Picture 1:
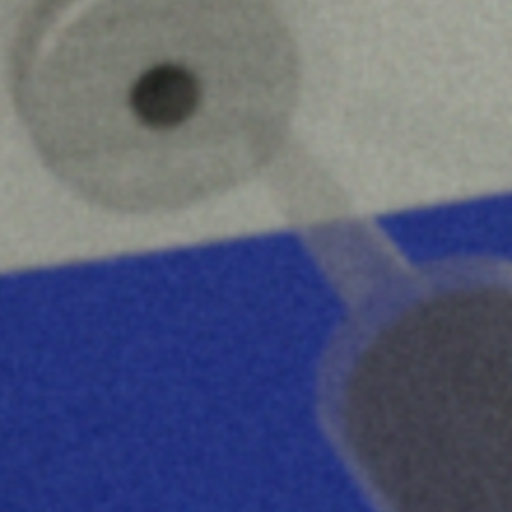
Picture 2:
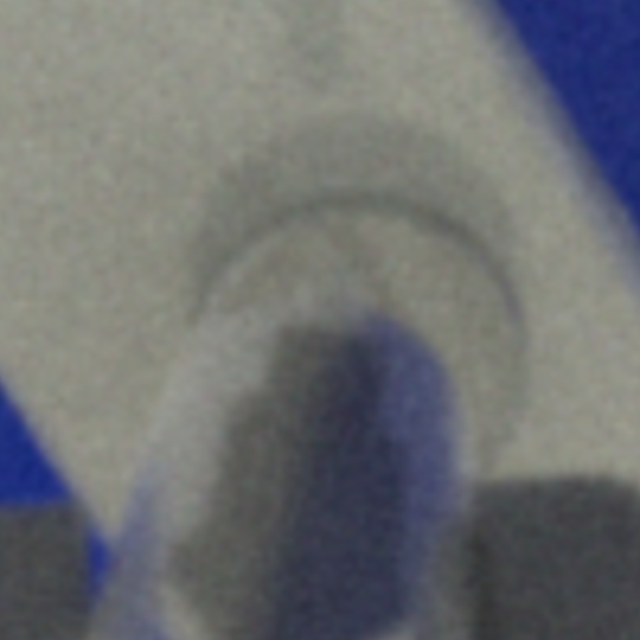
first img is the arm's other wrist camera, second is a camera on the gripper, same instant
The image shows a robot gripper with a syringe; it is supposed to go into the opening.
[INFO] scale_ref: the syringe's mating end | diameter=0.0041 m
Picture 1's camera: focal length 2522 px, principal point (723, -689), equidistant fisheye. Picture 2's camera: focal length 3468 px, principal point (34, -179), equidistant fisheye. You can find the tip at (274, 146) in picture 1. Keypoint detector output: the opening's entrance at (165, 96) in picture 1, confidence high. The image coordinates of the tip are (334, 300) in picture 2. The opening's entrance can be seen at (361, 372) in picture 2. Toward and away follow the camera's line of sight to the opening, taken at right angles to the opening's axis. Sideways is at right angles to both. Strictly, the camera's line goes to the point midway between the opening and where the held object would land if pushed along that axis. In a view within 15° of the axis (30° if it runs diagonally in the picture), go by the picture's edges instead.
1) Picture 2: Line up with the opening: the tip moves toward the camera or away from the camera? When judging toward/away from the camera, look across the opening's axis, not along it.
away

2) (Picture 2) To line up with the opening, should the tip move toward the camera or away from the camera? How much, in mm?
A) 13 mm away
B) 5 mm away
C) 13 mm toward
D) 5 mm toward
B

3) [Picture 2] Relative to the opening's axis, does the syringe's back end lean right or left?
left

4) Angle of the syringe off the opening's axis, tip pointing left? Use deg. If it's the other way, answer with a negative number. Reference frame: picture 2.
-3

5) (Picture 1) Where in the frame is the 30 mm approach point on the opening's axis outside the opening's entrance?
(330, 389)

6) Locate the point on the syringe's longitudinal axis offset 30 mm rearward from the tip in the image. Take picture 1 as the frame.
(484, 425)

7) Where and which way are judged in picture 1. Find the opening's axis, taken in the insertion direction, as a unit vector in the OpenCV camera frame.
[-0.44, -0.21, 0.87]

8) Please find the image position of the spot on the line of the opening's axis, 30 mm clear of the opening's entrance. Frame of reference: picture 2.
(380, 575)

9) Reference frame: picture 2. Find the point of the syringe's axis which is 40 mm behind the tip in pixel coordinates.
(295, 577)

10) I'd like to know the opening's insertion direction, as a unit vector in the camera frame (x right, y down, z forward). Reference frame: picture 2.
[0.07, -0.12, 0.99]

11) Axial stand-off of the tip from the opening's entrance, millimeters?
5 mm

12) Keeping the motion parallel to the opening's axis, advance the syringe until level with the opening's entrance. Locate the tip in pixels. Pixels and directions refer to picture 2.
(332, 274)

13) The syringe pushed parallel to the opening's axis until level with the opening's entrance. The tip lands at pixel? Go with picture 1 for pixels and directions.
(249, 104)
